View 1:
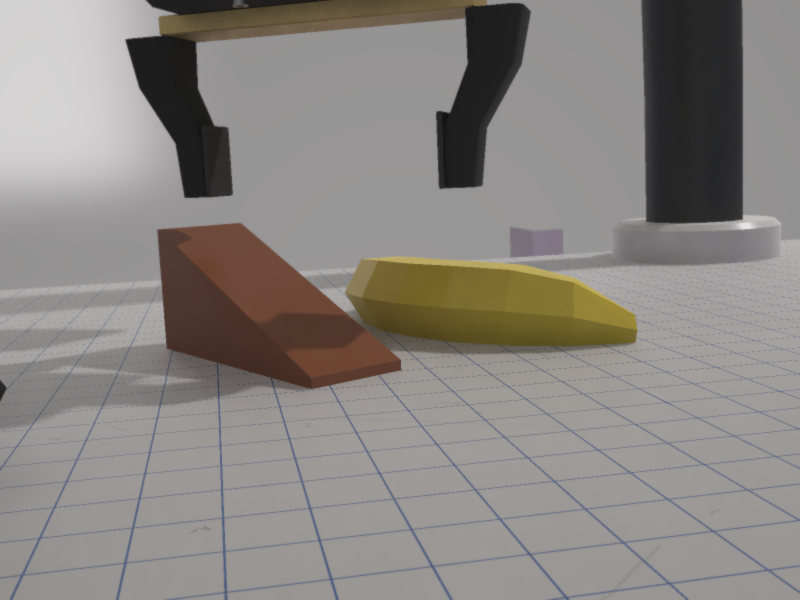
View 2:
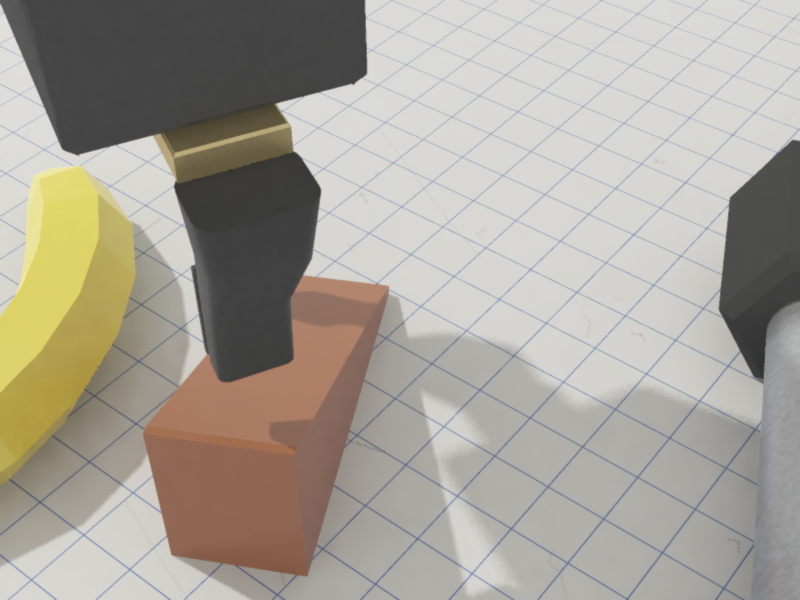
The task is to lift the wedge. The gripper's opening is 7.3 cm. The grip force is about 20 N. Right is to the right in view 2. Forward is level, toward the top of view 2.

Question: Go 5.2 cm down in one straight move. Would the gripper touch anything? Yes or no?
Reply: Yes
